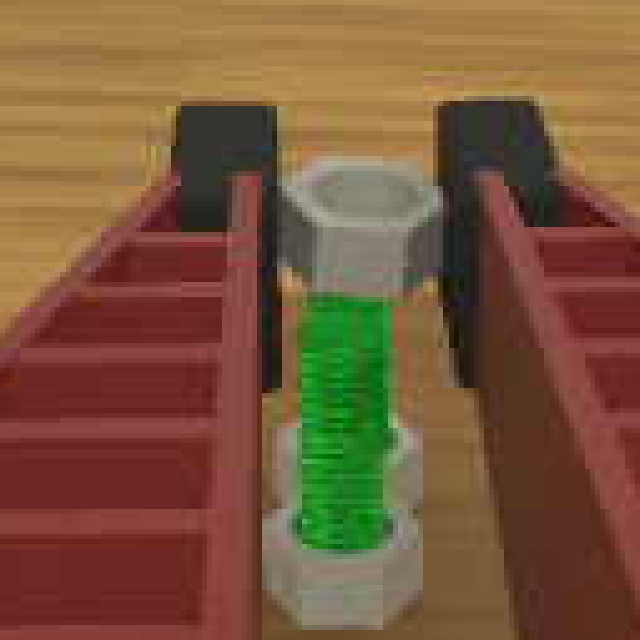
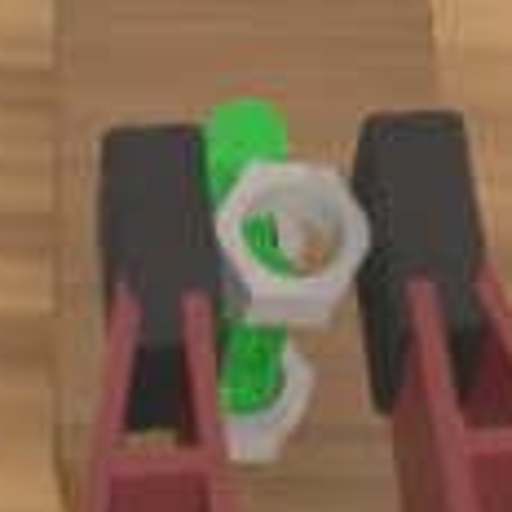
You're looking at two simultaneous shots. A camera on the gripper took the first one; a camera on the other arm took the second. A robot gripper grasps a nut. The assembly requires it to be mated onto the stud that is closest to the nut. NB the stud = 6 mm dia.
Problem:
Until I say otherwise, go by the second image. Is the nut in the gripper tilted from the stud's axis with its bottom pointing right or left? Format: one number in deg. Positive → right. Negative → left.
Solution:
-5.5
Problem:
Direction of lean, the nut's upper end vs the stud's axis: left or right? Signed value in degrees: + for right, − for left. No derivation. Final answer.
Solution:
5.5
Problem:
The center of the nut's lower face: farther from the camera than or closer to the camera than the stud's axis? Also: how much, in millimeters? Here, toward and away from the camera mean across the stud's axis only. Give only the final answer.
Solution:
1.8 mm closer
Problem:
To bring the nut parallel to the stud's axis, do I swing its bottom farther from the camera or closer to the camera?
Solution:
Closer
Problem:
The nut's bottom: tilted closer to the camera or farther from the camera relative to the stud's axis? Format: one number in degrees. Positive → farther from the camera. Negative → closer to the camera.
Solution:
4.1
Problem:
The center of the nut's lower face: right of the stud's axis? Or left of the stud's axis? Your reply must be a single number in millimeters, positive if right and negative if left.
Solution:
1.6
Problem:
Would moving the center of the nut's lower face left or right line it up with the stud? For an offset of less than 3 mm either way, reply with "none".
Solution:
none
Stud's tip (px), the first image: [342, 329]
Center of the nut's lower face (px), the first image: [359, 262]
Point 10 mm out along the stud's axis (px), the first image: [341, 190]
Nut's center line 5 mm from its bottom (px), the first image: [364, 194]
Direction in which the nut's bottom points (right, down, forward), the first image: [-0.06, 0.93, 0.37]
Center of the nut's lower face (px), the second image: [280, 260]
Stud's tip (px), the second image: [254, 276]
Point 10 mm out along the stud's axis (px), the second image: [266, 203]
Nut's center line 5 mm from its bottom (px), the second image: [292, 229]
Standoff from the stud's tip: 5.8 mm
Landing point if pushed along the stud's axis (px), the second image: [272, 301]
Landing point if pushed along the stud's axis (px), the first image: [359, 344]
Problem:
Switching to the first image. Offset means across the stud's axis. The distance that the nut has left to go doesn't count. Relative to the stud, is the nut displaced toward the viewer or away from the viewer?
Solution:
Toward the viewer
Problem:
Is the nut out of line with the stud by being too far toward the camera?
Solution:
Yes
